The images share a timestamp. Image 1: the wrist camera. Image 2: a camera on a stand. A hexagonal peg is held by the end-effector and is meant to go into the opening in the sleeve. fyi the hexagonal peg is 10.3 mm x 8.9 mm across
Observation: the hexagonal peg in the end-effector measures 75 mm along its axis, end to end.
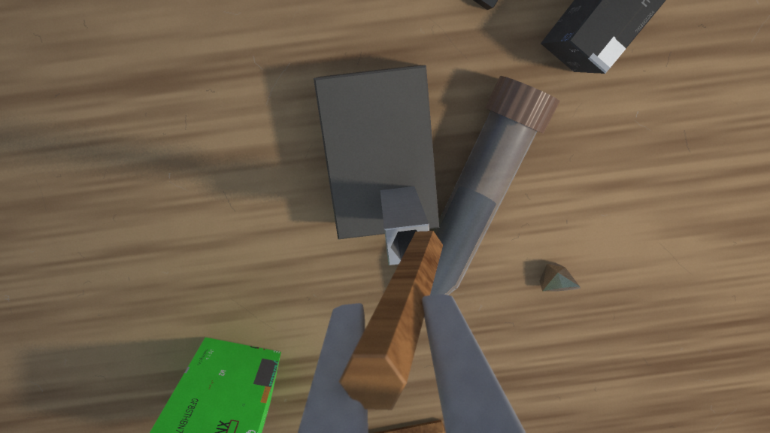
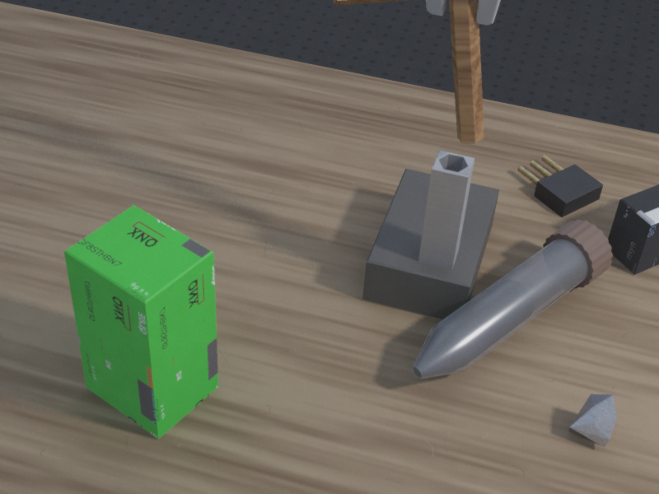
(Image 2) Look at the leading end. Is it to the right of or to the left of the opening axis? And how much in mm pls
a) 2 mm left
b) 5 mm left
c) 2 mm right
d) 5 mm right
d
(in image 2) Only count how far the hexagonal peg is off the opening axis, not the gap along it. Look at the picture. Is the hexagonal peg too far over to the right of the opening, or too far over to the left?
right
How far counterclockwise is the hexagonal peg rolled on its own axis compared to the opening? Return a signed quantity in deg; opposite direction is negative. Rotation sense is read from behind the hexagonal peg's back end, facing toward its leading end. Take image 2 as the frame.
-1
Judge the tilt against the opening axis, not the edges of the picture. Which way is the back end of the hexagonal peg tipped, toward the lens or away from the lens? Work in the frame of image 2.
Away from the lens
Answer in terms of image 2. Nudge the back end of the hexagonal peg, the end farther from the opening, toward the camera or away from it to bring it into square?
Toward the camera
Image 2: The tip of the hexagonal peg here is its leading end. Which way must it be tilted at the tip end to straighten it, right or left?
left
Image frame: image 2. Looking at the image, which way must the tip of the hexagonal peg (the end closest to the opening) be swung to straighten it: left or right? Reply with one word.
left
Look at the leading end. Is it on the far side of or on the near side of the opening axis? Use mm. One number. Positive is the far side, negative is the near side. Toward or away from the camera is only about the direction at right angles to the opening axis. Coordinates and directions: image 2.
3
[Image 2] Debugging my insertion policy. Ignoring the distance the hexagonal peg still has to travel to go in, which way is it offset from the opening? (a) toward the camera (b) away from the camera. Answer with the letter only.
b
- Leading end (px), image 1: (425, 245)
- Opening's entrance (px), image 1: (408, 245)
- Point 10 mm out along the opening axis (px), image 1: (411, 257)
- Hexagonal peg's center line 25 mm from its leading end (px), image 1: (414, 273)
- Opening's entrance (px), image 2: (453, 162)
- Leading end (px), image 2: (470, 138)
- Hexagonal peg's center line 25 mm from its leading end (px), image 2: (467, 76)
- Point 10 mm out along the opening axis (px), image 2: (456, 141)
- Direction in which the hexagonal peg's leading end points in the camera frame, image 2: [0.12, 0.84, 0.53]
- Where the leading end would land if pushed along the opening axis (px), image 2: (467, 160)
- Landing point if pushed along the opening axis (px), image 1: (421, 233)
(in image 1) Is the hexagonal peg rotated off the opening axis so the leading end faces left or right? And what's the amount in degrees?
11° right
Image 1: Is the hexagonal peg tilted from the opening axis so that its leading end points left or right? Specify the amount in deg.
11° right
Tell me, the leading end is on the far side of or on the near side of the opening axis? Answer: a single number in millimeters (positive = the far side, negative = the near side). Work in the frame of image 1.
-3
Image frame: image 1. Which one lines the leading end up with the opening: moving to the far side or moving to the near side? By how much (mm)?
3 mm to the far side
